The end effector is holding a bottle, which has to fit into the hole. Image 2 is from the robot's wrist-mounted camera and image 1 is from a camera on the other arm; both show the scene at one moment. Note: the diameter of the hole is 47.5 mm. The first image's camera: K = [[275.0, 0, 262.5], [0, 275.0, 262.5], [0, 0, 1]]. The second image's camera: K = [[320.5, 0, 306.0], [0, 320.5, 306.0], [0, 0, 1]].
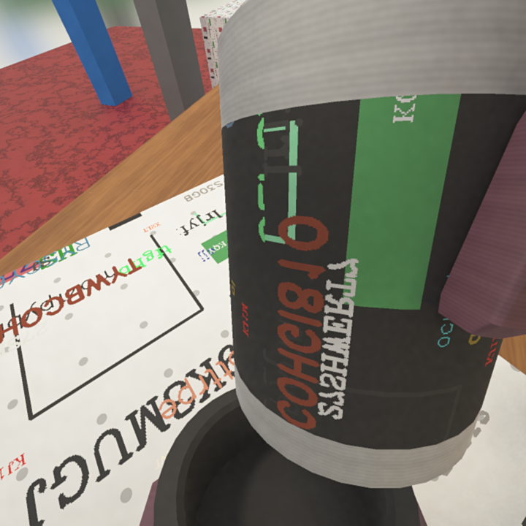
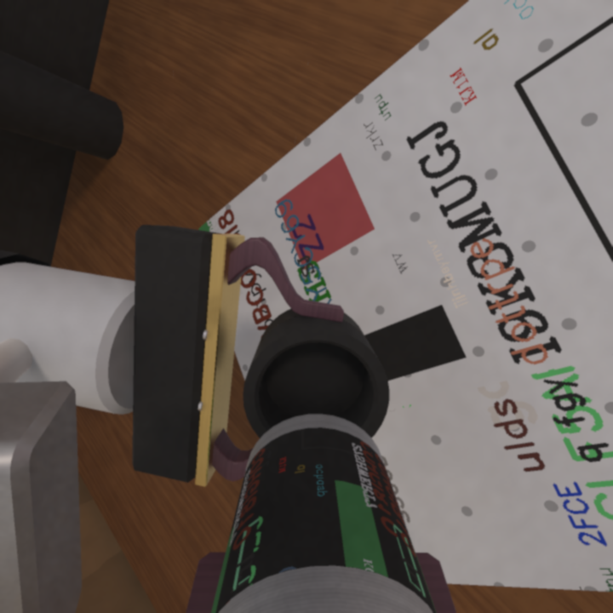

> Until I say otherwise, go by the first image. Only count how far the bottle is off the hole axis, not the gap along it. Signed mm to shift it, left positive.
12.0 mm

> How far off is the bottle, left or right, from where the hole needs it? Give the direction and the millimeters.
12.0 mm right

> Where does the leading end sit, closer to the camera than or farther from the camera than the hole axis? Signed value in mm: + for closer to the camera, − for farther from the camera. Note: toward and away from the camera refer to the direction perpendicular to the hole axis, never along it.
-2.9

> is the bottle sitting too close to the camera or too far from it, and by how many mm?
too far from the camera, 2.9 mm

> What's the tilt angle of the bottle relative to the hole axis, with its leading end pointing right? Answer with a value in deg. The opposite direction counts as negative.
0

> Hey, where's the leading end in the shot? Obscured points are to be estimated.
(340, 379)

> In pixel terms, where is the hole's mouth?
(282, 467)

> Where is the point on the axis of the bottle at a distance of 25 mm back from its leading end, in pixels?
(351, 271)

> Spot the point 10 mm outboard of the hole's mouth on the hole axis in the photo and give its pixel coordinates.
(283, 437)

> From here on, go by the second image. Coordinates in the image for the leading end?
(315, 471)

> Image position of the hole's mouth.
(316, 398)

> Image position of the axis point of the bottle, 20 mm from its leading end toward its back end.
(317, 524)

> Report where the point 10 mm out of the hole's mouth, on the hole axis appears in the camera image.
(317, 412)

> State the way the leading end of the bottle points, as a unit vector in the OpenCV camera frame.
[-0.01, -0.23, 0.97]

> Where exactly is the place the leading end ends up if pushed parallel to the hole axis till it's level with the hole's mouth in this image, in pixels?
(312, 425)

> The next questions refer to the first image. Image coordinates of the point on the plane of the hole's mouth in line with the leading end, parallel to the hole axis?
(332, 465)
